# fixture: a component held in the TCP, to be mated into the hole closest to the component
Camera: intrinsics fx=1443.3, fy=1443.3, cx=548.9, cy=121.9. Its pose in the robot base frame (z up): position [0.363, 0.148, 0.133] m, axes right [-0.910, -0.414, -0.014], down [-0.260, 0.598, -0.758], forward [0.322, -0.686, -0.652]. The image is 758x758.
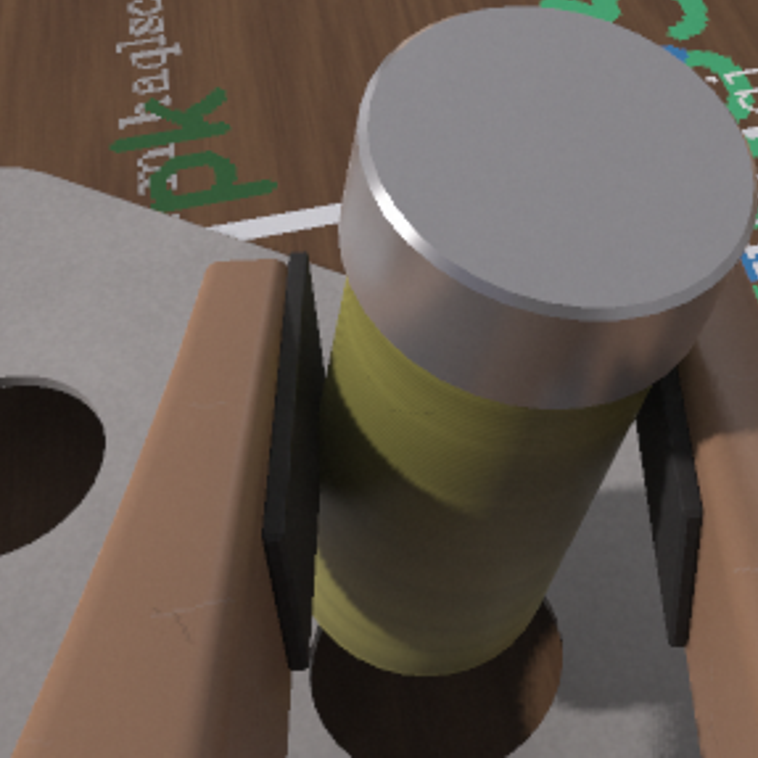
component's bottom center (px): (422, 547)
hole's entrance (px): (436, 655)
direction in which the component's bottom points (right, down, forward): [-0.22, 0.66, 0.71]
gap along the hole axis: 12 mm
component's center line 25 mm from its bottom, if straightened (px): (397, 350)
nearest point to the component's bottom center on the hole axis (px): (426, 576)
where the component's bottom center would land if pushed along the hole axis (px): (432, 626)

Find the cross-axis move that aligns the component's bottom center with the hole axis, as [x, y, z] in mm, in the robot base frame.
[-1.6, 2.3, 0.0]

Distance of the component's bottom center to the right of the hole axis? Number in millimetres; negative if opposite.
0

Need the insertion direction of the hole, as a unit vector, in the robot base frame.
[0.00, 0.00, -1.00]

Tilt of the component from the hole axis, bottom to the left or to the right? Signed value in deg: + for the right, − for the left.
-12

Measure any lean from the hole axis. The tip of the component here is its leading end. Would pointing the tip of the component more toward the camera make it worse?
No

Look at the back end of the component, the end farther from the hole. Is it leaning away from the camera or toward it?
Toward it

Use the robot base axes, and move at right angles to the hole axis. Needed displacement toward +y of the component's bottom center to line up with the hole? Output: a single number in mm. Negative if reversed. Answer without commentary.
+2

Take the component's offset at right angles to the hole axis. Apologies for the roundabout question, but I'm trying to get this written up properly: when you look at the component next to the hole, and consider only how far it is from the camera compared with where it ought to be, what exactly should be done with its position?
Move it closer to the camera

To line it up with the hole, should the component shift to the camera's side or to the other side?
the camera's side
